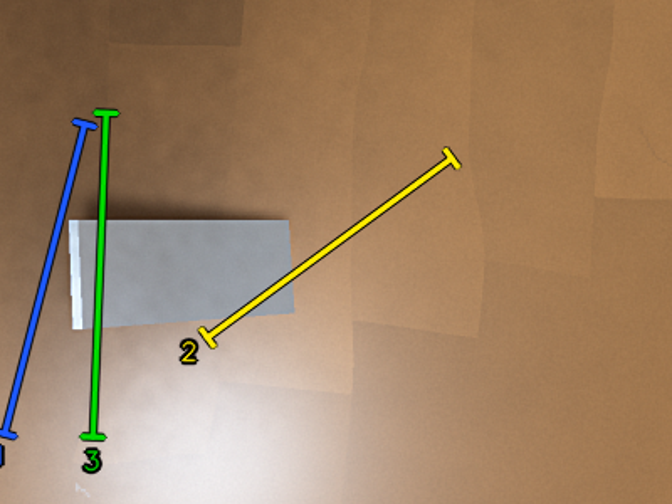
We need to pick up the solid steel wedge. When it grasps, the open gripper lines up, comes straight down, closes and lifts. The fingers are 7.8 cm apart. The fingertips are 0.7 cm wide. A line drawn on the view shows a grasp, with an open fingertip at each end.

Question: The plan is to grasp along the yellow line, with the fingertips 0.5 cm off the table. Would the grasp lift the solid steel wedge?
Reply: No
